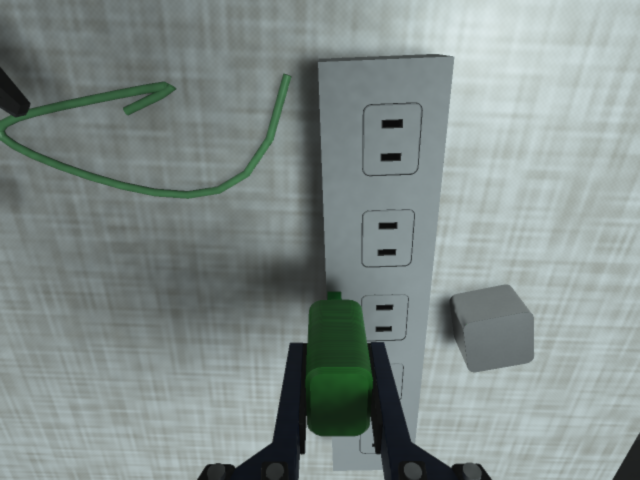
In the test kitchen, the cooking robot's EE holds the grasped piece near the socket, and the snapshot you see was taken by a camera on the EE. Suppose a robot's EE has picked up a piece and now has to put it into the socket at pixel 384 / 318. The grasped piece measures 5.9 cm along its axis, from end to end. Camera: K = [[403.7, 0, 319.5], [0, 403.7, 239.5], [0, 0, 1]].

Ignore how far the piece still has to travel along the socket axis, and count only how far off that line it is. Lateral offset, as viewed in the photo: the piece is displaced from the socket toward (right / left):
Left
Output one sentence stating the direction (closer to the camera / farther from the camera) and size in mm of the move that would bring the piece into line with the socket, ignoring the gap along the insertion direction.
Move it 12.8 mm farther from the camera.
